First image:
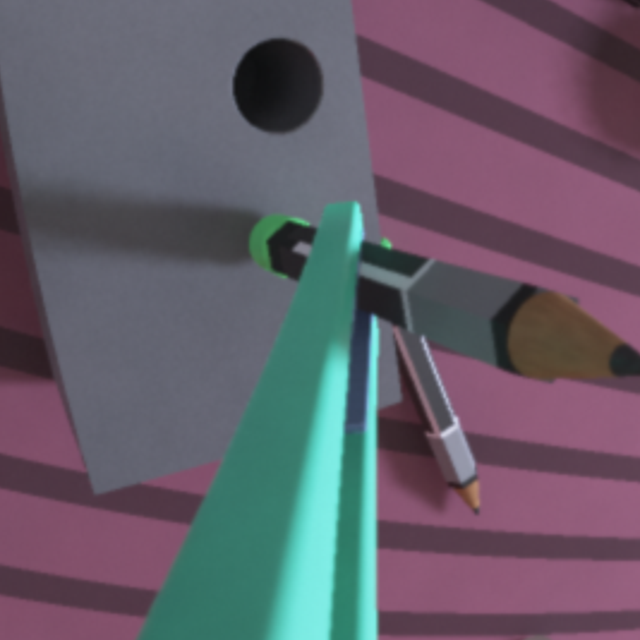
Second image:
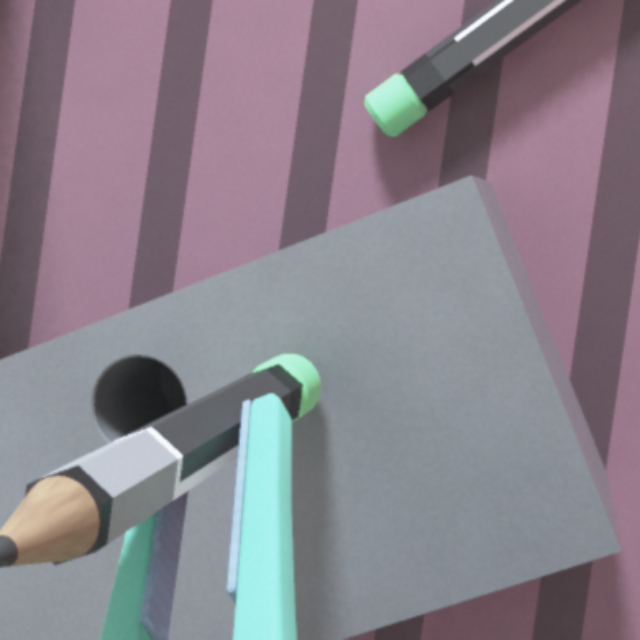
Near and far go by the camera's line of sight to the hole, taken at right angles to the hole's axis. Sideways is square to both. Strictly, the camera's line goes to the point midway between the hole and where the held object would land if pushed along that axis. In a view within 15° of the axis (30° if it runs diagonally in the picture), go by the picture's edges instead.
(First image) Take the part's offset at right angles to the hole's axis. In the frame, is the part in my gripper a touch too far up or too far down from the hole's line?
down
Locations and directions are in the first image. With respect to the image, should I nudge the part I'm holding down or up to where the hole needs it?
up
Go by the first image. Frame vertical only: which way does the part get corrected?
Toward the top
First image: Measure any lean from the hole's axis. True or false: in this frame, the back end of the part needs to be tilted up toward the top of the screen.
False
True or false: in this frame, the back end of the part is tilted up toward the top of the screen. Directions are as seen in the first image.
True
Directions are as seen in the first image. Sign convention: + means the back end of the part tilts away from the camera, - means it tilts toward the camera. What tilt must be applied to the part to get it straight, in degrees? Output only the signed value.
+3
